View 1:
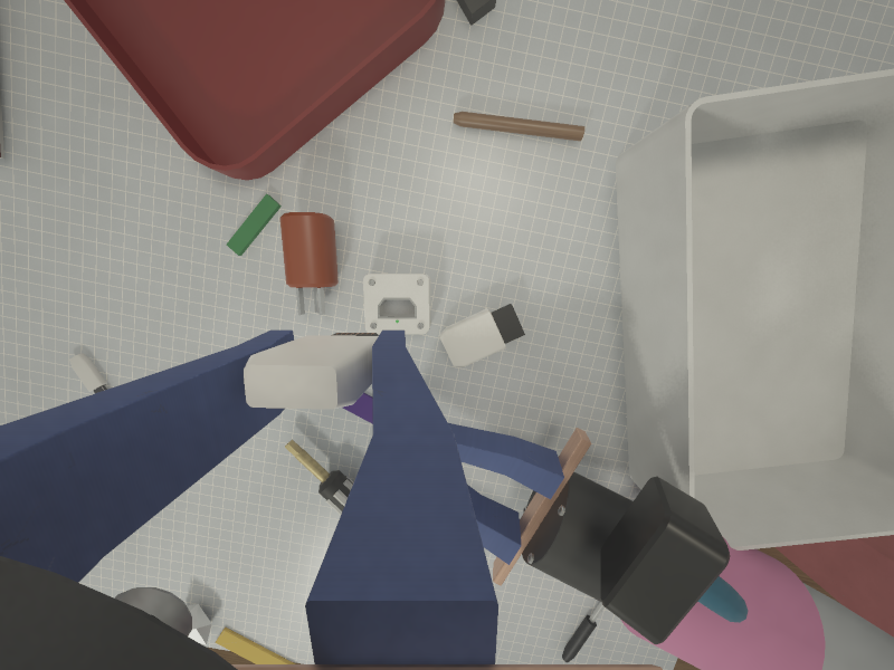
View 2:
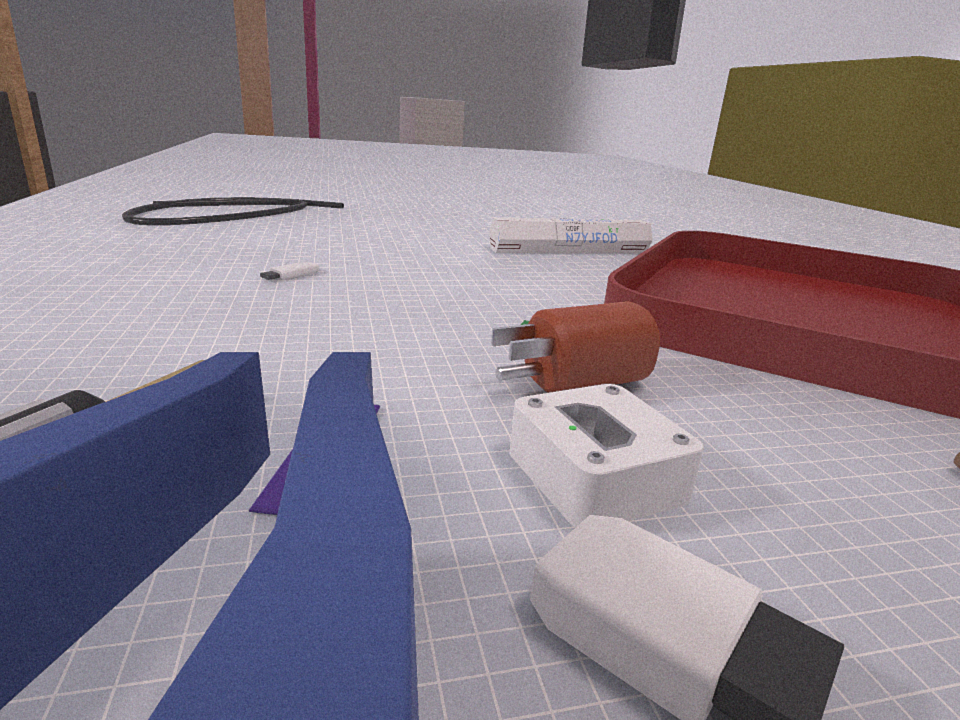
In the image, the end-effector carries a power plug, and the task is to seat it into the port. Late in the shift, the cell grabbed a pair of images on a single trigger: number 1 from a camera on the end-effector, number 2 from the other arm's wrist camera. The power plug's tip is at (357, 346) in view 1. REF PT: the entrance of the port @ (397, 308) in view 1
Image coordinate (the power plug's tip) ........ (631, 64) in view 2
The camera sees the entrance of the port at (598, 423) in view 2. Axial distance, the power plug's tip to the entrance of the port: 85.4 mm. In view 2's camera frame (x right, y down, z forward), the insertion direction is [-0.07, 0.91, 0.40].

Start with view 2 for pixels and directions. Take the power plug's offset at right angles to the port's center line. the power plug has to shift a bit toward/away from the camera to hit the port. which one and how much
away, 2.1 mm

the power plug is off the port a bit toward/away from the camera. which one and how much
toward, 2.1 mm

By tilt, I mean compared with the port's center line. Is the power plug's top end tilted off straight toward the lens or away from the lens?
Away from the lens, 3 degrees.
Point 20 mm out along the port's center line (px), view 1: (391, 311)
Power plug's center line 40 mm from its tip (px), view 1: (309, 375)
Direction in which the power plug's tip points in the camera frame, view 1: [0.06, -0.16, 0.98]
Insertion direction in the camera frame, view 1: [0.01, -0.18, 0.98]
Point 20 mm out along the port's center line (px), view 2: (609, 354)
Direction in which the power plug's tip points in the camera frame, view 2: [-0.06, 0.94, 0.35]
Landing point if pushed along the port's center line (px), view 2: (576, 423)
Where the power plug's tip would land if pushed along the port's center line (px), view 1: (394, 317)

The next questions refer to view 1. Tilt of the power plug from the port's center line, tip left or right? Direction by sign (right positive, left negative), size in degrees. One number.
3

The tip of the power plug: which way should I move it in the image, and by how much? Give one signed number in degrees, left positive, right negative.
3°
